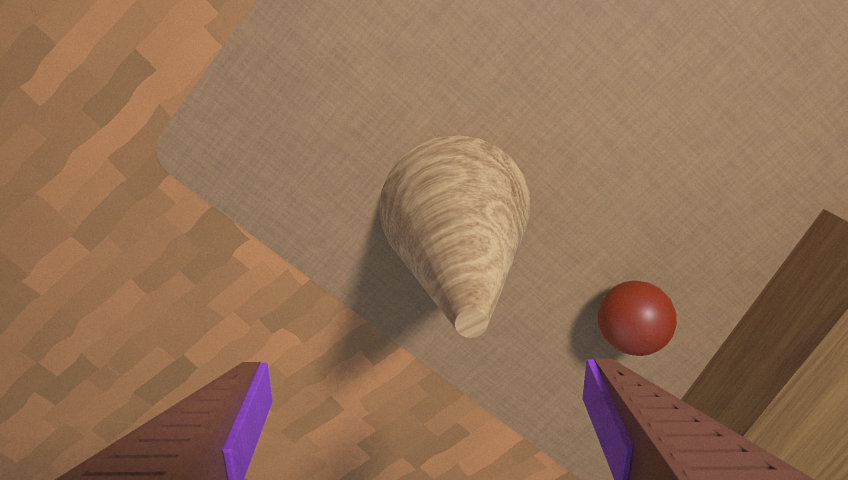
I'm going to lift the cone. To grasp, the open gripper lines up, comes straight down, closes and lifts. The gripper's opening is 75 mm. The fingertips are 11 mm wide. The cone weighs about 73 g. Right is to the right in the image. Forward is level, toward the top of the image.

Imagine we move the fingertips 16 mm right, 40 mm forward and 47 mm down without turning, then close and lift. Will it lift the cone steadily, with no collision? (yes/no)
no

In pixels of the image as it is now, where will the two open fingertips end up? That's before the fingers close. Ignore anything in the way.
(349, 165) and (612, 162)

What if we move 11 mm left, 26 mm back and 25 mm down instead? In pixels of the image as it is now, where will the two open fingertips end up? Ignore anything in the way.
(261, 404) and (516, 401)

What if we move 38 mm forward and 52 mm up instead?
(151, 382) and (709, 376)
